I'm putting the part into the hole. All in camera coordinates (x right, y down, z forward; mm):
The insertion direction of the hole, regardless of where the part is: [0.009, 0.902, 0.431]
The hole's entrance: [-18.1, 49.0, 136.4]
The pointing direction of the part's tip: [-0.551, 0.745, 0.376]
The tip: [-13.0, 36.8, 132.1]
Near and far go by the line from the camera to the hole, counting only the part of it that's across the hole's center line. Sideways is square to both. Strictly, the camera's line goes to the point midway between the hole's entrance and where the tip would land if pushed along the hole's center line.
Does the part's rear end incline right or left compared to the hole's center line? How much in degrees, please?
right, 33°

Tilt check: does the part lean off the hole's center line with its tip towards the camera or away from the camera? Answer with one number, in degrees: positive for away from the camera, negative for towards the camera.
+7

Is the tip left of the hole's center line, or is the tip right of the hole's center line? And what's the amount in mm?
right, 5.3 mm
